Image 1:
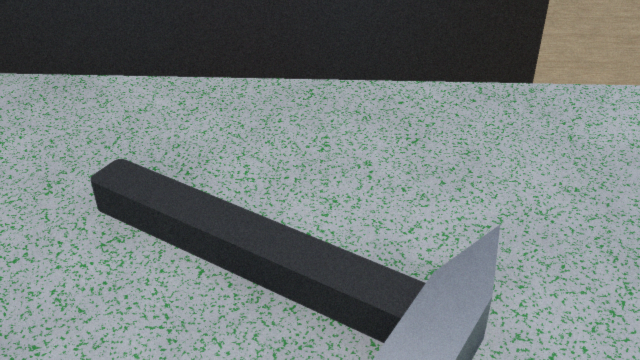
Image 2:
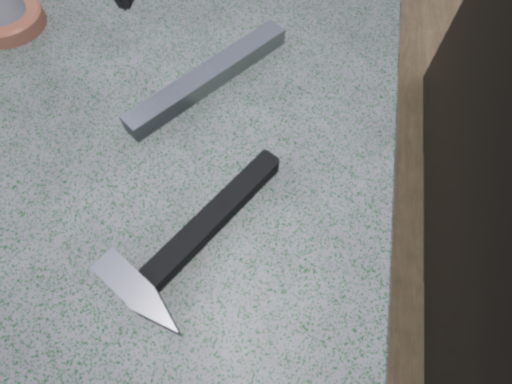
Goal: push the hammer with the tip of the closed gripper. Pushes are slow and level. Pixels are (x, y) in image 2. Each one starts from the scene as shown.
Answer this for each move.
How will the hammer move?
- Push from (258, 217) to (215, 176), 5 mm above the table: It slides, and turns counterclockwise by about 20° (seen from above).
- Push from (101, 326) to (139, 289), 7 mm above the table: It slides along with almost no turn.
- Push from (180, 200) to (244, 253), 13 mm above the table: It slides, and turns clockwise by about 40° (seen from above).
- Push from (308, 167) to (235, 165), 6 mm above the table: It slides, and turns counterclockwise by about 15° (seen from above).
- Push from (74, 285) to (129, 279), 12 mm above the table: It slides, and turns clockwise by about 25° (seen from above).
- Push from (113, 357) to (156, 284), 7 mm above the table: It slides, and turns counterclockwise by about 35° (seen from above).
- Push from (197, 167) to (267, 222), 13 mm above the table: It slides, and turns clockwise by about 30° (seen from above).
